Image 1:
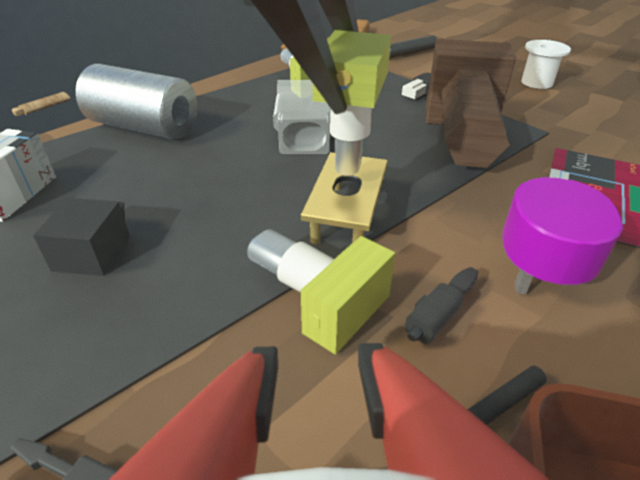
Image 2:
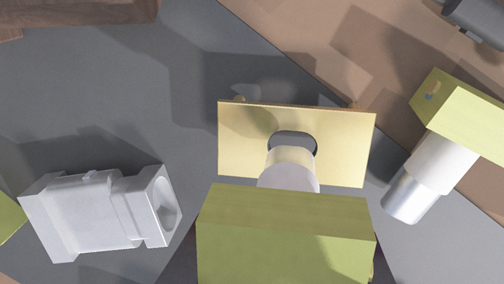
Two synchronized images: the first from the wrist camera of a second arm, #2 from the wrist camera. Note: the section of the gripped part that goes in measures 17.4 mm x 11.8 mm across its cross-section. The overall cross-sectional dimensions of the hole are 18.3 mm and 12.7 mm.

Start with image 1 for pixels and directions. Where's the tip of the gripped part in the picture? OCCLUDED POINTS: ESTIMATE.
(348, 166)

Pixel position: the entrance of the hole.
(347, 184)

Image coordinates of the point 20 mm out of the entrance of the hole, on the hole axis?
(348, 149)

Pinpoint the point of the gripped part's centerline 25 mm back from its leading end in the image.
(350, 118)

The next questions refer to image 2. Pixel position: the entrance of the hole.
(292, 147)

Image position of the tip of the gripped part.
(290, 159)

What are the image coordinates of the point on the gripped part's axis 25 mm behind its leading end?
(286, 198)

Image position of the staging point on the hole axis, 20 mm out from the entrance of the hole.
(290, 173)

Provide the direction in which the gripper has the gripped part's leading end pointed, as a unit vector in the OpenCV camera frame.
[0.13, -0.42, 0.90]

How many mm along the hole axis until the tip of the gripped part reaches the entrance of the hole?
10 mm

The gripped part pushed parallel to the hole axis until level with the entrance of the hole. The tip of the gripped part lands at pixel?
(291, 147)

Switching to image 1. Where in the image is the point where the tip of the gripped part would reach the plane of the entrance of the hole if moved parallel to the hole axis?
(347, 184)

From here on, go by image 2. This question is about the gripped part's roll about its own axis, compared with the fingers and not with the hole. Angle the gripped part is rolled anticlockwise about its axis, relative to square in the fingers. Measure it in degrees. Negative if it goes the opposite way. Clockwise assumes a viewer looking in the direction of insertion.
0

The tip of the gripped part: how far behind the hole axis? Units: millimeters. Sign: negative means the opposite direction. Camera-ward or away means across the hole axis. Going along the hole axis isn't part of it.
0

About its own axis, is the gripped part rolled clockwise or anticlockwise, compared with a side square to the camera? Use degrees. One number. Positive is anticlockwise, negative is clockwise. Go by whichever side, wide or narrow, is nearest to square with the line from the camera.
0

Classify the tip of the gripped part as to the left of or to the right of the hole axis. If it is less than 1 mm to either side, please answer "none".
none

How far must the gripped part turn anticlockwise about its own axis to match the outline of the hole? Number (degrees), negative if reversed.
0

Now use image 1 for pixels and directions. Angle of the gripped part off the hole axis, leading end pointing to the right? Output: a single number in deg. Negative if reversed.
0
